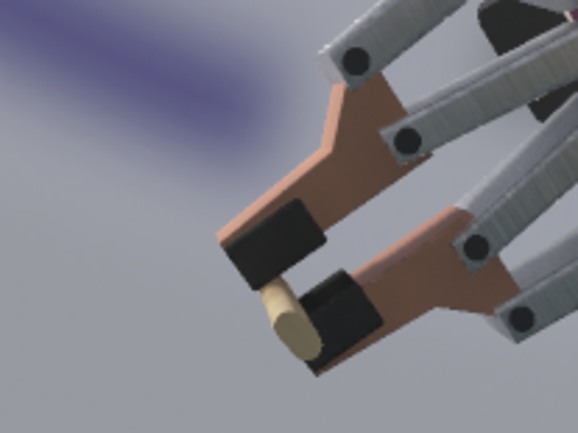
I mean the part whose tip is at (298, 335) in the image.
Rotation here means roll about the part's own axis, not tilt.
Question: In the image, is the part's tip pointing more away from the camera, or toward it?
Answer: toward
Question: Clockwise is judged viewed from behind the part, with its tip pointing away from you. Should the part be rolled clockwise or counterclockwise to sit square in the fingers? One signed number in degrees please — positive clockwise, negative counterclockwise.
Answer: -5
